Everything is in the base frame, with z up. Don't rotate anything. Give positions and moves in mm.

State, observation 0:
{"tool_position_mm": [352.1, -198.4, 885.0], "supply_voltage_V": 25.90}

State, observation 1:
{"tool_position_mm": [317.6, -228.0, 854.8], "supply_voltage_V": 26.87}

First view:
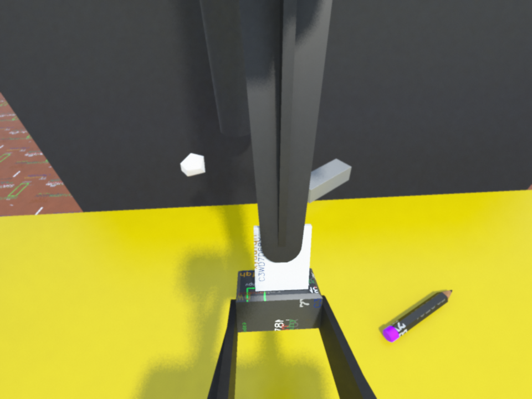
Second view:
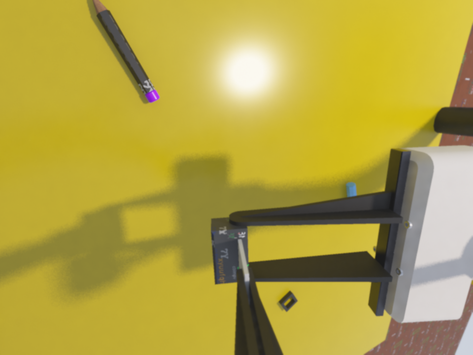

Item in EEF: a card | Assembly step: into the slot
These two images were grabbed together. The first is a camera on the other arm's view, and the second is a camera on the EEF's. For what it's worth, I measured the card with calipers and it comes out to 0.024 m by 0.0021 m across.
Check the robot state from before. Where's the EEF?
[317.6, -228.0, 854.8]
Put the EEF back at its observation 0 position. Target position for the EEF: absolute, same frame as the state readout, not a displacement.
[352.1, -198.4, 885.0]
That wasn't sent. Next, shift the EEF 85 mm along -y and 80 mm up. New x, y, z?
[317.6, -313.0, 934.8]
